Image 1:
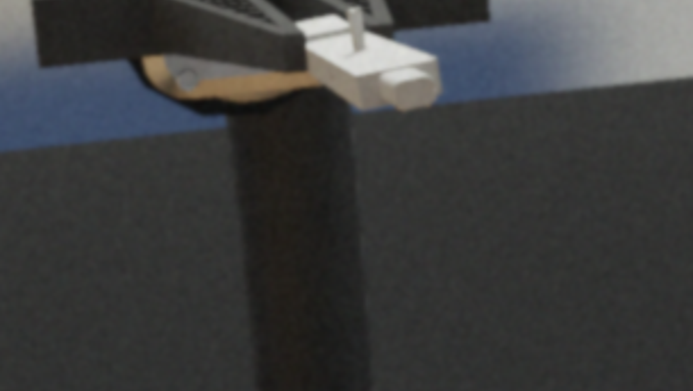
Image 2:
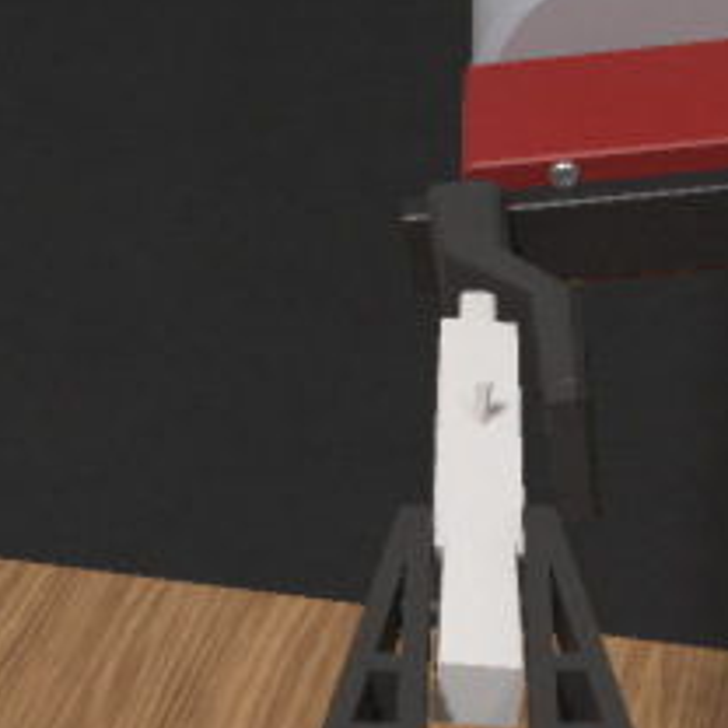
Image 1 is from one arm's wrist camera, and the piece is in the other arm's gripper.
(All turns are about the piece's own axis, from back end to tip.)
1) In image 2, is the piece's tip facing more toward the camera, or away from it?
away
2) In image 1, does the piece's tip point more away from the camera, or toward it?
toward
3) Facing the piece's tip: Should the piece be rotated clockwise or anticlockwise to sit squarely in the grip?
clockwise
